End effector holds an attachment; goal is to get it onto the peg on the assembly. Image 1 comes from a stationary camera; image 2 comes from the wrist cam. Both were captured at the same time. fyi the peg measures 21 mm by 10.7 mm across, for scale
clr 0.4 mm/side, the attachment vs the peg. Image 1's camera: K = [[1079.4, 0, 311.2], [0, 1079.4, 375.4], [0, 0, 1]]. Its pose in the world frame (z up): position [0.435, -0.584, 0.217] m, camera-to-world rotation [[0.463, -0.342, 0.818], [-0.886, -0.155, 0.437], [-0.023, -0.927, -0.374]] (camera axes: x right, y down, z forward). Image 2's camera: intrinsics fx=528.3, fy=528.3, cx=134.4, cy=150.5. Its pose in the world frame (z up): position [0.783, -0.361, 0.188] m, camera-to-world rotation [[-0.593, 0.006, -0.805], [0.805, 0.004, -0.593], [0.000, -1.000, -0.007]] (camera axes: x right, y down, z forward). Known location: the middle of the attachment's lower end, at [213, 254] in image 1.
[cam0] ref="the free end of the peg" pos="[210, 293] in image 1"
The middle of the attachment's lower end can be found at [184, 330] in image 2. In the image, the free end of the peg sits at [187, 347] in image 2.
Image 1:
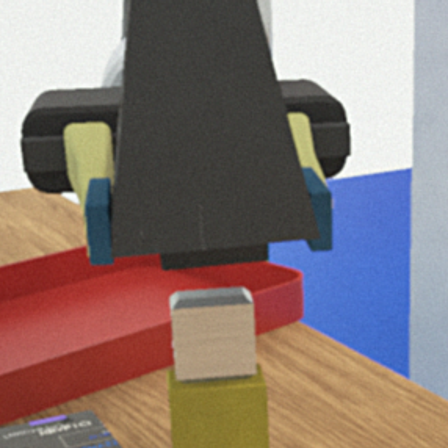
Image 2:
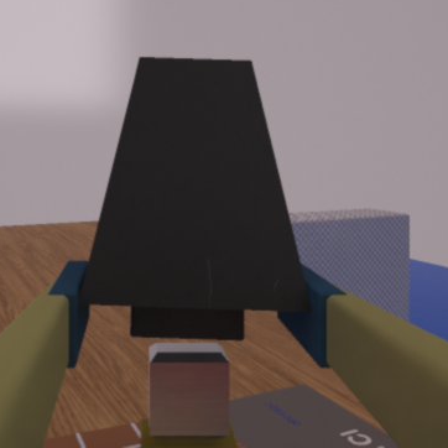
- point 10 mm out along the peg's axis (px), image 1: [208, 255]
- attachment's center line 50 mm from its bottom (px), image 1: [196, 61]
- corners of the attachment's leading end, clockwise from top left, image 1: [159, 247], [261, 238], [269, 261], [161, 271]
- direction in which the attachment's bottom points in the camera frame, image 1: [0.04, 0.88, 0.46]
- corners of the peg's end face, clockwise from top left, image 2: [156, 342], [216, 342], [220, 352], [157, 352]
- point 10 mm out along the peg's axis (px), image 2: [187, 310]
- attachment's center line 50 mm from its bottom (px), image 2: [188, 137]
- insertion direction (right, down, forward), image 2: [0.00, 1.00, 0.01]
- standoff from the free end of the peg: 7.8 mm
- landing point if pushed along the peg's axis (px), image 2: [184, 360]
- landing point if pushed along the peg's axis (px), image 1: [215, 282]
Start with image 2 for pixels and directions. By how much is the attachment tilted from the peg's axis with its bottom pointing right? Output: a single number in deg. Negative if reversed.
-1
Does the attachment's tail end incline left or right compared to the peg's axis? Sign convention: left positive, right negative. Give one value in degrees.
-1
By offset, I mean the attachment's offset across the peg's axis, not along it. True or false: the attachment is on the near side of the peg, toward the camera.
True
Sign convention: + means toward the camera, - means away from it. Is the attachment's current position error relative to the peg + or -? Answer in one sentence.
The error is +.
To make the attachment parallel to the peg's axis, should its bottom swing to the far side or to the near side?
far side
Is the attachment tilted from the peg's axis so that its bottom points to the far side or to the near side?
near side
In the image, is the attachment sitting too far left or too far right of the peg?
Left
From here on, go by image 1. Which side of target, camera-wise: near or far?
Far.
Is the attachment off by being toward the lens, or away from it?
Away from the lens, 9.0 mm.
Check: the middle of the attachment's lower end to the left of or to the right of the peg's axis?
right
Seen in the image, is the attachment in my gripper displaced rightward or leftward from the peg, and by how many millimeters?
Rightward, 1.3 mm
